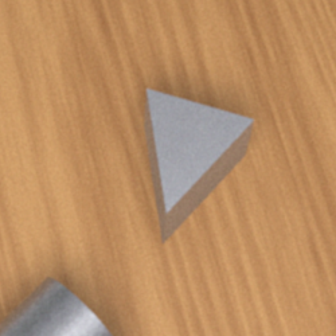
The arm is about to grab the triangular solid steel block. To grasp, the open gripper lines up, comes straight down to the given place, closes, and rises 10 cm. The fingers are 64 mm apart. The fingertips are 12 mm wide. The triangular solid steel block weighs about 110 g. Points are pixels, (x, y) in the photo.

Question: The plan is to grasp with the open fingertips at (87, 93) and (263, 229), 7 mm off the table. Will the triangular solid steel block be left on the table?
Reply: No.
